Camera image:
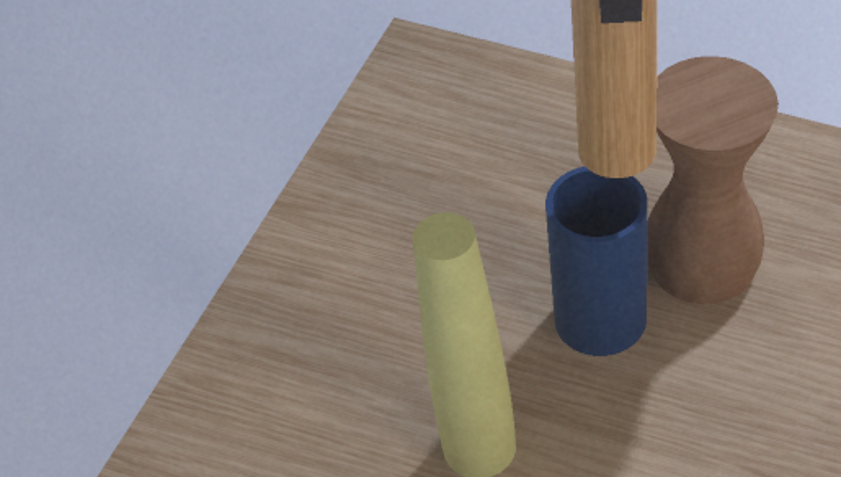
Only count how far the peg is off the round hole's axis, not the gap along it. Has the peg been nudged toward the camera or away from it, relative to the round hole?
Away from it
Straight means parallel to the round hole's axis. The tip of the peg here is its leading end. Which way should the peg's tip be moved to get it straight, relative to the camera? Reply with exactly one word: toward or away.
away
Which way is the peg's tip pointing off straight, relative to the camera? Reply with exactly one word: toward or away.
toward
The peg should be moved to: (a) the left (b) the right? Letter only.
a
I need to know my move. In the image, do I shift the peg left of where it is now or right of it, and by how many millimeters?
Left of it, 7.8 mm
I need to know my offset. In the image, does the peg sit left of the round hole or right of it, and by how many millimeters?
Right of it, 7.8 mm
